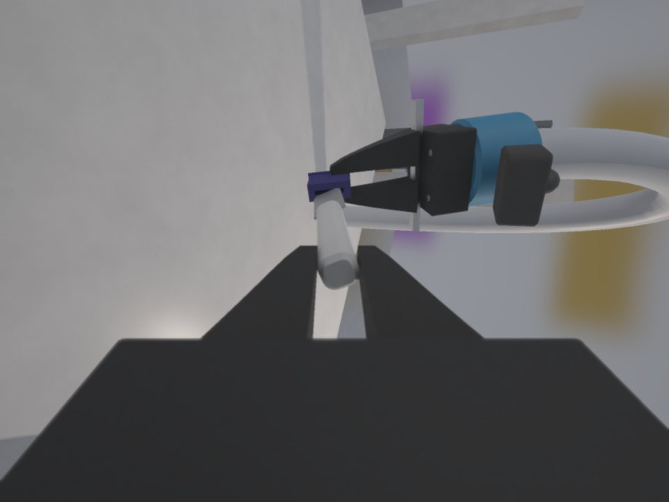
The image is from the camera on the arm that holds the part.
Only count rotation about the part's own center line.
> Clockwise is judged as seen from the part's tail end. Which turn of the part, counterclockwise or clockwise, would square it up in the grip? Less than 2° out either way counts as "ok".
clockwise
